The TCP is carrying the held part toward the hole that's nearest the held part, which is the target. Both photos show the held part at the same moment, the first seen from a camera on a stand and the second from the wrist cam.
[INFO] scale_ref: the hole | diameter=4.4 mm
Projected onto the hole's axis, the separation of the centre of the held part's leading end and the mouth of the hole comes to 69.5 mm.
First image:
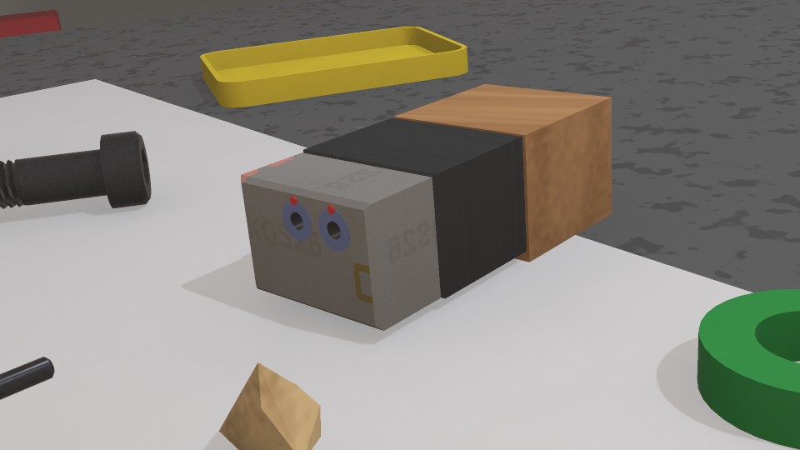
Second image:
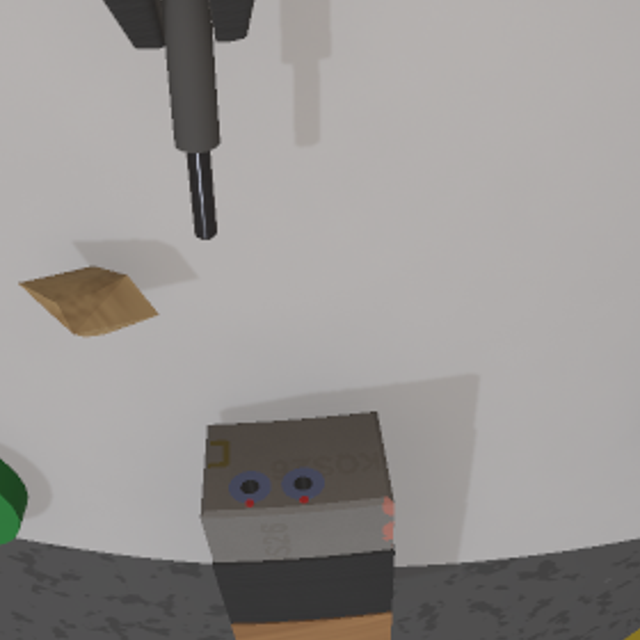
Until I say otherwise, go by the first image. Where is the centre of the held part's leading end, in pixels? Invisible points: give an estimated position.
[50, 366]
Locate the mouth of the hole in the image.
[334, 230]
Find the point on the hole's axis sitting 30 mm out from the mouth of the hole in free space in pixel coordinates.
[228, 278]
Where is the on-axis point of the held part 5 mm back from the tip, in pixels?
[22, 377]
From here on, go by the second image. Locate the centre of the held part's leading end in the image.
[206, 235]
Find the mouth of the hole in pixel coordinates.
[249, 487]
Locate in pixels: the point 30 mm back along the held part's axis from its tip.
[191, 74]
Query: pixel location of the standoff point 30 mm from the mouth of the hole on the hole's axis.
[233, 399]
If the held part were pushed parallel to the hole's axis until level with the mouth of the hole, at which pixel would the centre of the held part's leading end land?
[250, 482]
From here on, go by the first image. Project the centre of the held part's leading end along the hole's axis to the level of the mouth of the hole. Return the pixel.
[334, 236]
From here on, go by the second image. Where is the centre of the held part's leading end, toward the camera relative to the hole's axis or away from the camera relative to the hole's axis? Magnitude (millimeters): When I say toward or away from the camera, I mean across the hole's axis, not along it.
Away, 1 mm
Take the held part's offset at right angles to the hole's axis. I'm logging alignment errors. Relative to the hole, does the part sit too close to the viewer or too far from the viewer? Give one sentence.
It sits too far from the viewer.
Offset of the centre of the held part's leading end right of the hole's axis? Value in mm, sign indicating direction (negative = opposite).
0
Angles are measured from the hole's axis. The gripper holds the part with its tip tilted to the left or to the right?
The tip is tilted to the left.
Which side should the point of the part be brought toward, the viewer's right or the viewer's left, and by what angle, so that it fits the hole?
The viewer's right, 3°
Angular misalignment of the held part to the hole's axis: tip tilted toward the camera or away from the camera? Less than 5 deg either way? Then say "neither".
neither
